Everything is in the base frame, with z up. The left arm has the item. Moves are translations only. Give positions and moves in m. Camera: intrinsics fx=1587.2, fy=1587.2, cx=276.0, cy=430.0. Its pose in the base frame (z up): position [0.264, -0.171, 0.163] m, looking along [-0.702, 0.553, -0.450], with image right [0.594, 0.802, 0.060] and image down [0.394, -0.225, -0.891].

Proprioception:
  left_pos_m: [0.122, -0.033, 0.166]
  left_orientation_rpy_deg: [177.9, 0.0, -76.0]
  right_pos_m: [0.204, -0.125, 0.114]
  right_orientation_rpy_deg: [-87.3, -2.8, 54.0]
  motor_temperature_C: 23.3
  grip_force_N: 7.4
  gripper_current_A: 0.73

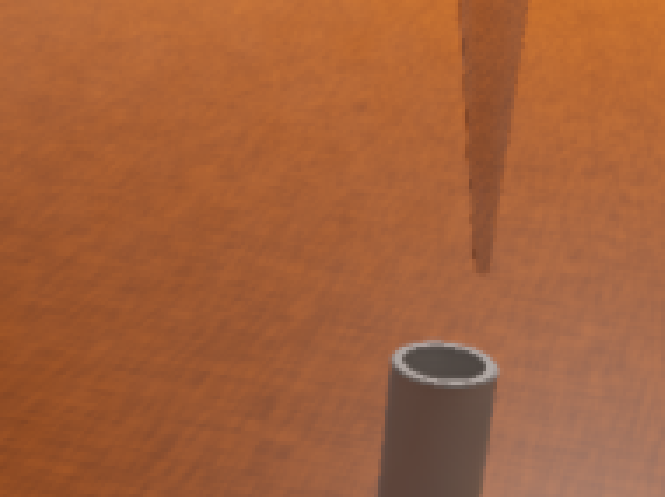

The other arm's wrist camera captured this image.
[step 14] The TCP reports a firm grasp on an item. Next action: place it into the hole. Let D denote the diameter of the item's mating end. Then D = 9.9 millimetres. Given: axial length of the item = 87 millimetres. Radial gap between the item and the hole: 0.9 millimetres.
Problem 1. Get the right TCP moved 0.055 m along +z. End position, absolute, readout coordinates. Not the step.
[0.204, -0.125, 0.169]
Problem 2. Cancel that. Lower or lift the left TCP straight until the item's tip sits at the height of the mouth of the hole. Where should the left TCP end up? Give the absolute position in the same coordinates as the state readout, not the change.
[0.122, -0.033, 0.149]
